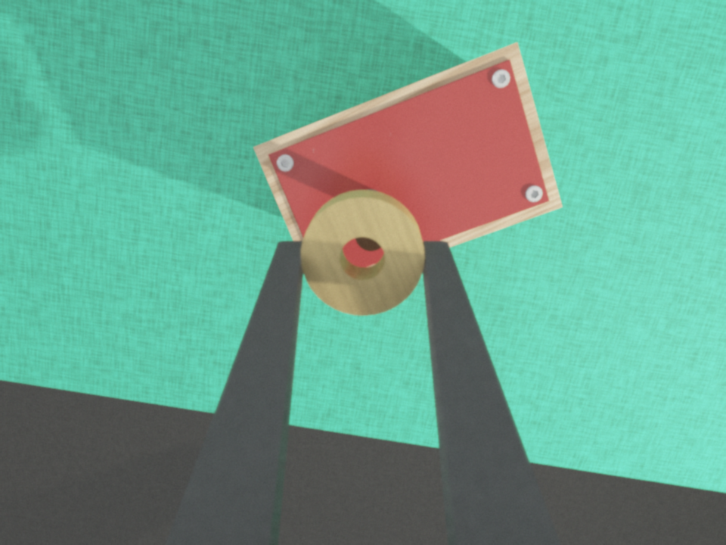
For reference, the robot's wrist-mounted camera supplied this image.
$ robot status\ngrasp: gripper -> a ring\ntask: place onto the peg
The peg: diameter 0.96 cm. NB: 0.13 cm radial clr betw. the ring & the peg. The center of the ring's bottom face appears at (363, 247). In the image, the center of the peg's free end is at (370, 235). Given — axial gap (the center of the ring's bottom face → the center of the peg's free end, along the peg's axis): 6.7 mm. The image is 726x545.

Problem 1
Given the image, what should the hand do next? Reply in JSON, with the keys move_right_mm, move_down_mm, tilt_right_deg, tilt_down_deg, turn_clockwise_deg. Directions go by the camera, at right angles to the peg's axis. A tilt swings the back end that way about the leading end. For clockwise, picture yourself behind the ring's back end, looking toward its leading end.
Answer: {"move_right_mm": 2.1, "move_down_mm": -1.7, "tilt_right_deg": 1, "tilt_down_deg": -2, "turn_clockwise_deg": 0}
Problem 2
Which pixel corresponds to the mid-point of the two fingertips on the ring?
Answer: (362, 248)
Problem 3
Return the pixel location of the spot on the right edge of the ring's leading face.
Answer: (421, 247)
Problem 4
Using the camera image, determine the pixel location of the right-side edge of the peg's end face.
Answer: (386, 235)
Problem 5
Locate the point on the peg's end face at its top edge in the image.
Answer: (371, 220)
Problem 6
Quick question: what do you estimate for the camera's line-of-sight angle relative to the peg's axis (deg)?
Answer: 14°
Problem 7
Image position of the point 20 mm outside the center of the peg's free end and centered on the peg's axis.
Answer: (371, 253)
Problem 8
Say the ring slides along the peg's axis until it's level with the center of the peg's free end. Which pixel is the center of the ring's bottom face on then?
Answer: (363, 241)
